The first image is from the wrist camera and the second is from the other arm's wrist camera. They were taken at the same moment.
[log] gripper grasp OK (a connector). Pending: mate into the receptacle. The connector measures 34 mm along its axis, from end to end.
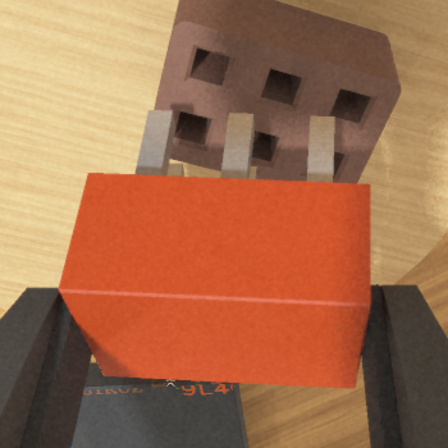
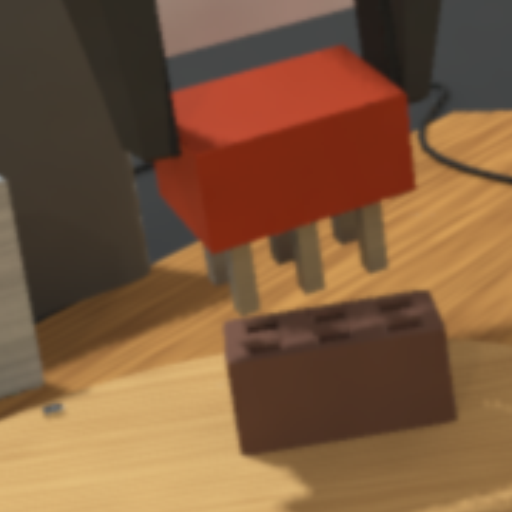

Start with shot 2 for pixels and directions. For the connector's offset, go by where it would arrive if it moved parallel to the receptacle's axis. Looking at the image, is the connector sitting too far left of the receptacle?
Yes
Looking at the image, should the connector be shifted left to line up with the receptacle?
No
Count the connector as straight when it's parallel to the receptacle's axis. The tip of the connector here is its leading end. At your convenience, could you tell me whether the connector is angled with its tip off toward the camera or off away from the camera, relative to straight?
Away
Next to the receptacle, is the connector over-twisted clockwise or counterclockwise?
counterclockwise
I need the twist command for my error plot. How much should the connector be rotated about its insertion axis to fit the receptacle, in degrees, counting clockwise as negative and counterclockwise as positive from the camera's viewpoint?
-18.1°
